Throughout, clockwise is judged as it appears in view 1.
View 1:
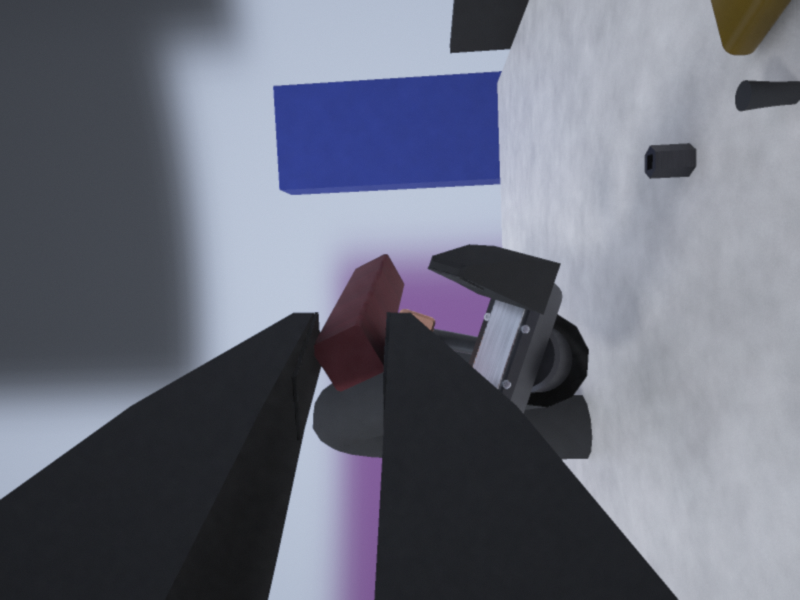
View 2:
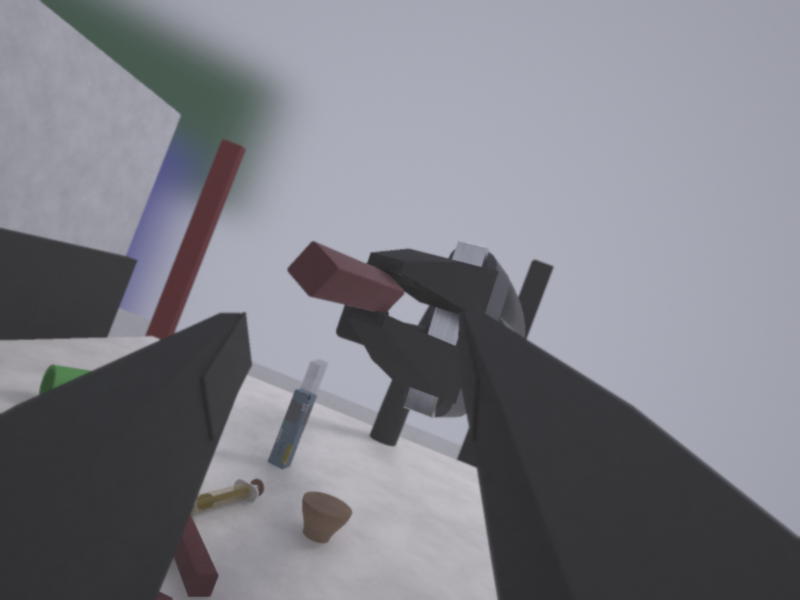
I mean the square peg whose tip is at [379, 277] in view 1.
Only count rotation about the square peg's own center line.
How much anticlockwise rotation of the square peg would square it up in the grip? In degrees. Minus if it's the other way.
-29
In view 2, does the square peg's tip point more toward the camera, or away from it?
Toward
